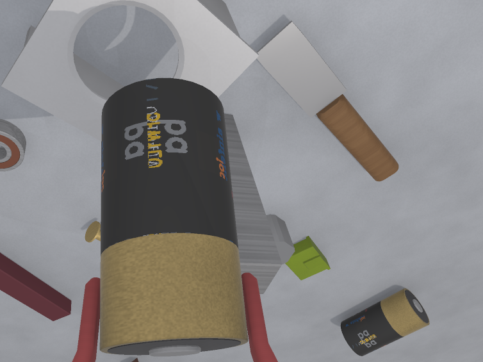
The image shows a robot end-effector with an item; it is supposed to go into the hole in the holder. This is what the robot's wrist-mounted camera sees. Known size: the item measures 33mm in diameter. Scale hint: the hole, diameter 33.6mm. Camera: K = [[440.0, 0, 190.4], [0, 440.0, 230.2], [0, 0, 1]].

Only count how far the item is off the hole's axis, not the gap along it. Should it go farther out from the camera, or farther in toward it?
Farther out from the camera, 0.8 mm.
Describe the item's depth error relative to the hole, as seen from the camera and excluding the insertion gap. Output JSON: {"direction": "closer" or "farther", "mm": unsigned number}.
{"direction": "closer", "mm": 0.8}
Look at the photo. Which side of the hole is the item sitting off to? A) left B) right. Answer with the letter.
B
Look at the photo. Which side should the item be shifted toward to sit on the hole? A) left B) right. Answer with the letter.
A
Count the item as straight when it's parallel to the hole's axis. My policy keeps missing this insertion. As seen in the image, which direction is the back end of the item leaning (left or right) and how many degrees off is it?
Left, 4.0 degrees
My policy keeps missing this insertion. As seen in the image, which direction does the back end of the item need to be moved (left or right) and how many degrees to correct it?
Right, 4.0 degrees
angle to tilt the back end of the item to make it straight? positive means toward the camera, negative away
+20.1°
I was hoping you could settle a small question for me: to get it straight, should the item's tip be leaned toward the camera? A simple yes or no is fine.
No
